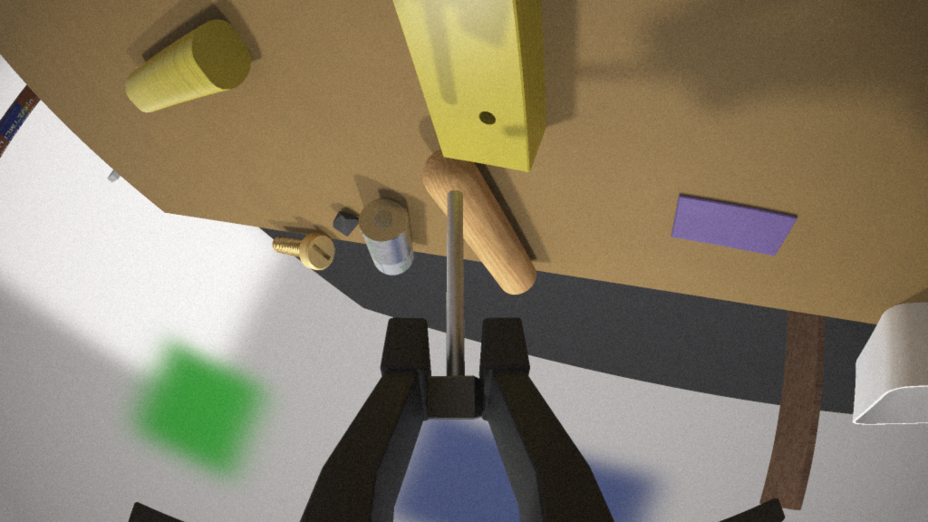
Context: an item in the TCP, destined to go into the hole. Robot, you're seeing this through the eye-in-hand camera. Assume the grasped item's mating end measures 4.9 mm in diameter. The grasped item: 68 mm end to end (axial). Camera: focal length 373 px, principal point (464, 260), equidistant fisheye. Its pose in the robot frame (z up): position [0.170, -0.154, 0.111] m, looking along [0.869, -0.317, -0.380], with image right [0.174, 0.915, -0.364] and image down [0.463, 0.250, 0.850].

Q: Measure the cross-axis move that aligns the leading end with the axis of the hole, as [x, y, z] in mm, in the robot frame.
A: [-12.3, 4.3, 0.0]
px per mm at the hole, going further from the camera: 2.1
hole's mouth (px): (487, 118)
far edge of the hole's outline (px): (484, 123)
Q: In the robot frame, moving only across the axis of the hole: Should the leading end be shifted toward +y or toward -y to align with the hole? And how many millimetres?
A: +y, 4 mm
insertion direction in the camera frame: [0.36, -0.85, 0.38]
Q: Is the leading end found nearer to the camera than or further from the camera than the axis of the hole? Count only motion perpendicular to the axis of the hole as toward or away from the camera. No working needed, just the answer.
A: further
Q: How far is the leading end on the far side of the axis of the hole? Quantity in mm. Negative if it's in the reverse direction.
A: 13
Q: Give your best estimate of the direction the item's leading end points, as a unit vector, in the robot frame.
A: [-0.10, -0.36, -0.93]
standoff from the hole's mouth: 24 mm
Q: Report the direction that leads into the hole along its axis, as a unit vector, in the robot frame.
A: [0.00, 0.00, -1.00]
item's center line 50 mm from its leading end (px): (455, 353)
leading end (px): (455, 193)
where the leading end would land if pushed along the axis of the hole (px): (480, 142)
